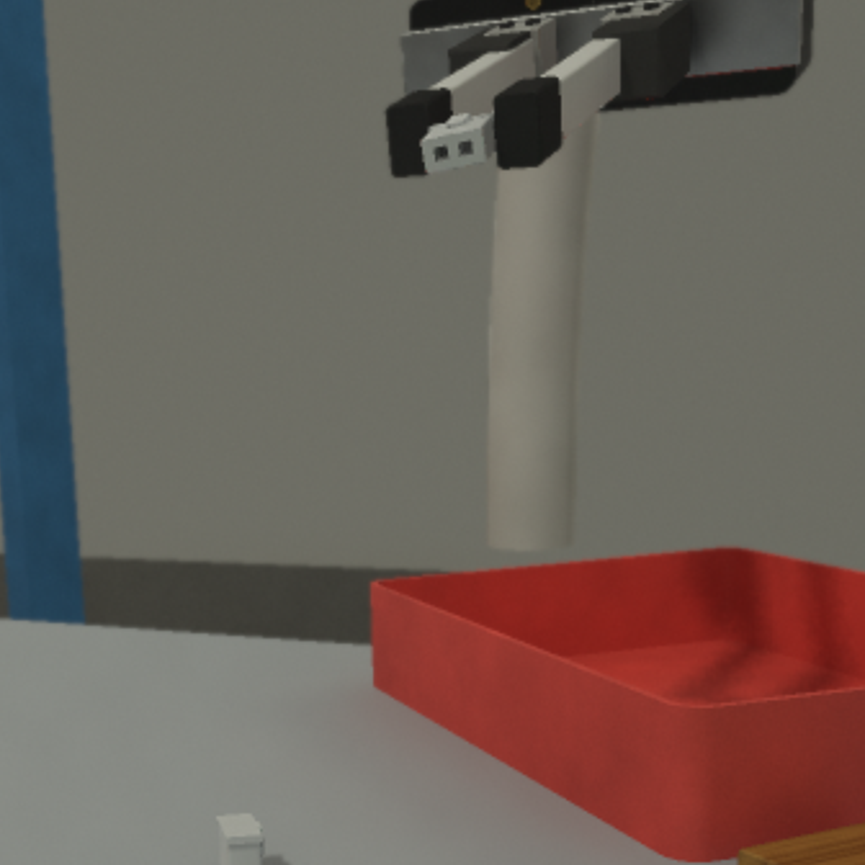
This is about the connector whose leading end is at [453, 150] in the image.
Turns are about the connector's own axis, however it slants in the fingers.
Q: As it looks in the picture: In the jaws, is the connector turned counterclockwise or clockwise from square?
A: Counterclockwise
